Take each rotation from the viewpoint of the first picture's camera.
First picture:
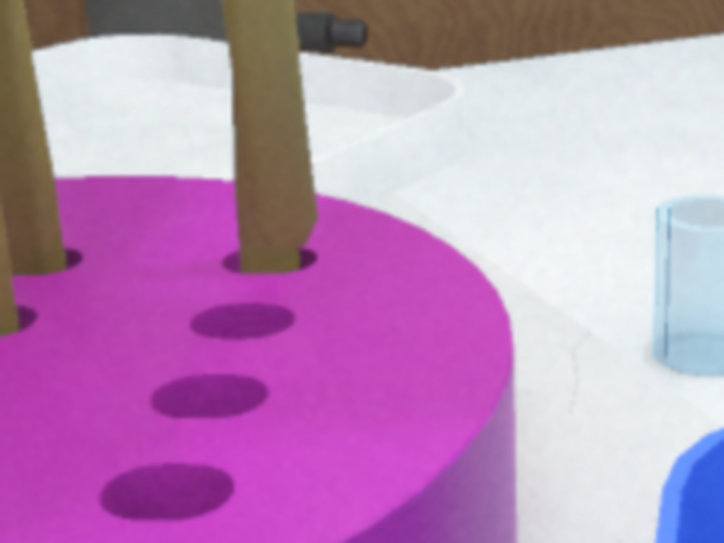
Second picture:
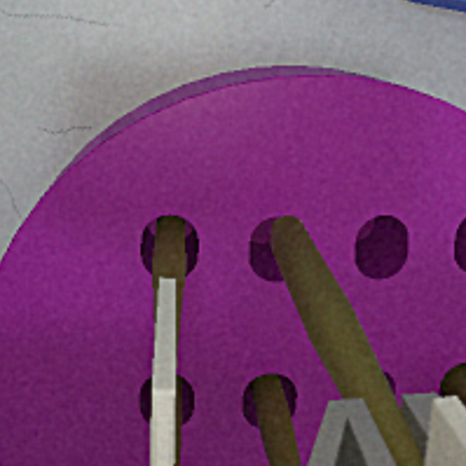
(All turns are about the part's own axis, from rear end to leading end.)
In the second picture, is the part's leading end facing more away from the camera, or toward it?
Away
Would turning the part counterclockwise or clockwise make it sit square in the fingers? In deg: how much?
0°
